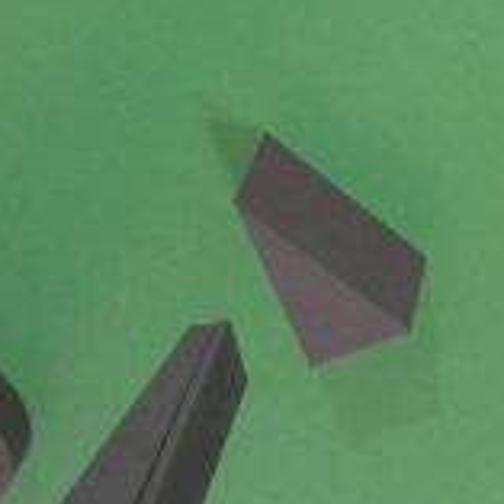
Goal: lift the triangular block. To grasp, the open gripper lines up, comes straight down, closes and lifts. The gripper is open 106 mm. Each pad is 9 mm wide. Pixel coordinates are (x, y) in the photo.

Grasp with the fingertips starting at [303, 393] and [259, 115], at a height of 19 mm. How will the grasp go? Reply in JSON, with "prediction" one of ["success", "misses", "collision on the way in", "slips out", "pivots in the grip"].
{"prediction": "success"}
